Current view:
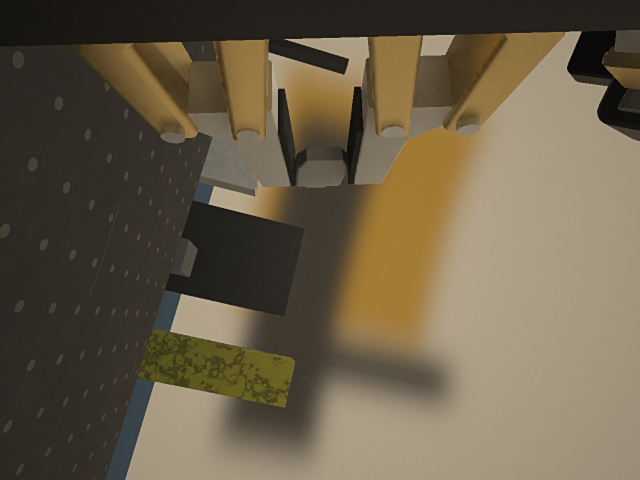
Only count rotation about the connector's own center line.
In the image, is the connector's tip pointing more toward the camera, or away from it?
away
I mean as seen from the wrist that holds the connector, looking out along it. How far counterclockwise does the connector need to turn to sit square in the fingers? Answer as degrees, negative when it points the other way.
-1
